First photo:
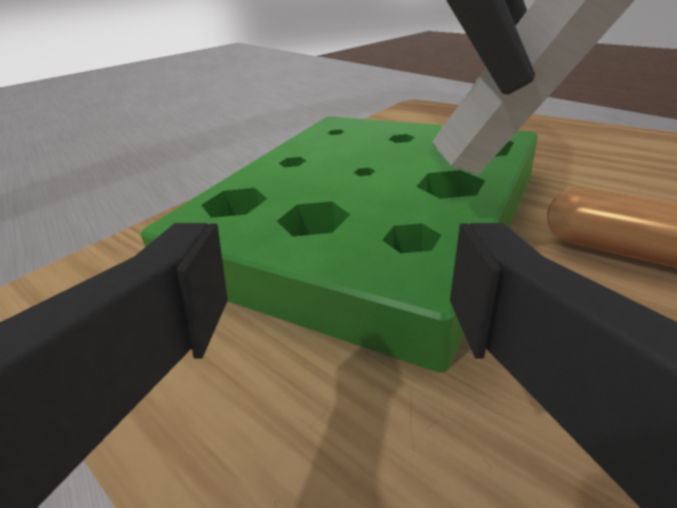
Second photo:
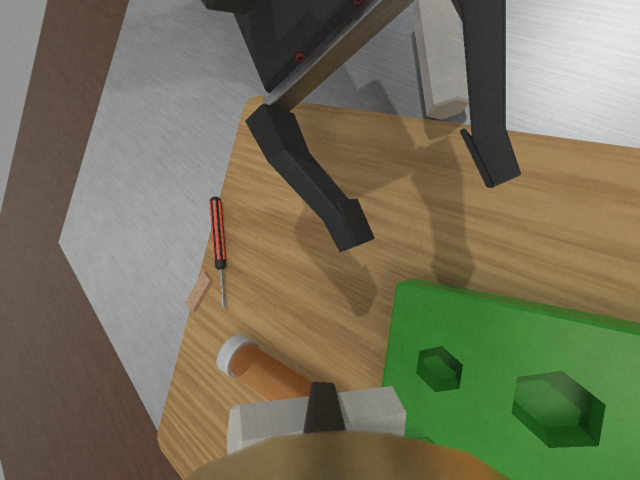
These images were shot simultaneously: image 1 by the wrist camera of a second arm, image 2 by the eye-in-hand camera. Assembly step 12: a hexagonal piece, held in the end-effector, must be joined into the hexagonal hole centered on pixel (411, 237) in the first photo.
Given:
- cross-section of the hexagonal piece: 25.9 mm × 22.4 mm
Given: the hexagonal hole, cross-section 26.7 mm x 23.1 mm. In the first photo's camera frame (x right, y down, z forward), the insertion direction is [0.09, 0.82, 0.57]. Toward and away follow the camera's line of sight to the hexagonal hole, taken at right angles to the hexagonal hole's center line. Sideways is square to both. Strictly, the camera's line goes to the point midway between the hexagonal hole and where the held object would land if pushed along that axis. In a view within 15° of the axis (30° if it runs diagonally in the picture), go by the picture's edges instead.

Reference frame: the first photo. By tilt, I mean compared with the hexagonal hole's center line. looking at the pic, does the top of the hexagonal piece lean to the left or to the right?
right

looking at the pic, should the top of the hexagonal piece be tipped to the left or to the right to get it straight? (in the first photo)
left

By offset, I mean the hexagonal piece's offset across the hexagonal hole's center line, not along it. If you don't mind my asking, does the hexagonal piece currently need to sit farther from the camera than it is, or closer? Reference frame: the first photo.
closer

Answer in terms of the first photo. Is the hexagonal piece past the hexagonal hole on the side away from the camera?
Yes

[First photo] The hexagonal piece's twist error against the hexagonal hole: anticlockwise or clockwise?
The twist error is anticlockwise.

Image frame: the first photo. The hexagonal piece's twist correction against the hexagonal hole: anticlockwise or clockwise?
The twist correction is clockwise.

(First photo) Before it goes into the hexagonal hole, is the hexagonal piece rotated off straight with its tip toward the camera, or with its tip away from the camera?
It's rotated with its tip away from the camera.

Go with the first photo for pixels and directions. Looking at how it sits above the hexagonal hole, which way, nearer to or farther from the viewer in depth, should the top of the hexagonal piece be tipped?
Away from the viewer
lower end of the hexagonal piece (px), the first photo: [457, 153]
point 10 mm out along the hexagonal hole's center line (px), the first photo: [411, 218]
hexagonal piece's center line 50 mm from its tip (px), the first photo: [549, 39]
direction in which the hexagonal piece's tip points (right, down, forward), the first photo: [-0.39, 0.56, 0.73]
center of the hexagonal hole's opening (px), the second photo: [438, 369]
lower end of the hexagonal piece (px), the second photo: [390, 412]
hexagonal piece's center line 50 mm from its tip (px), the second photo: [294, 429]
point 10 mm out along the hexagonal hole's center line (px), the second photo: [435, 375]
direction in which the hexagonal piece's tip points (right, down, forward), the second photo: [0.90, 0.11, 0.42]
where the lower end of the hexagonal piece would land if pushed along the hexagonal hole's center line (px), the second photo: [410, 384]
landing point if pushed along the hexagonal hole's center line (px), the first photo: [452, 227]
